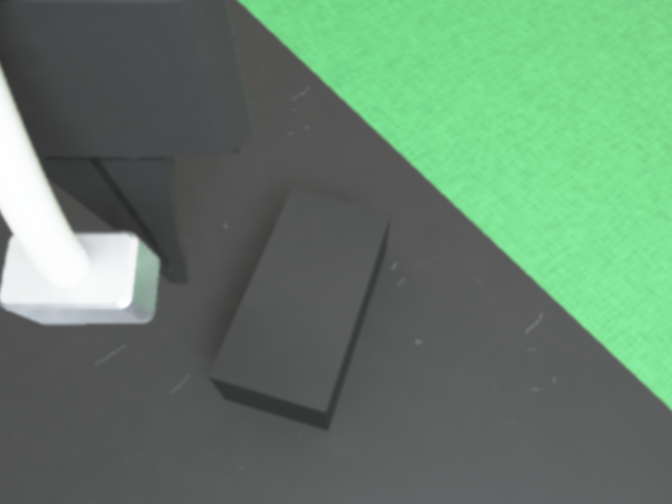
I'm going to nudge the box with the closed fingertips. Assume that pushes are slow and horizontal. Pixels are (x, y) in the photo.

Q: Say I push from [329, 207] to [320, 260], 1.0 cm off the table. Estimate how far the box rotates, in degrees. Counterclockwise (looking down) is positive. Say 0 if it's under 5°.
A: 0
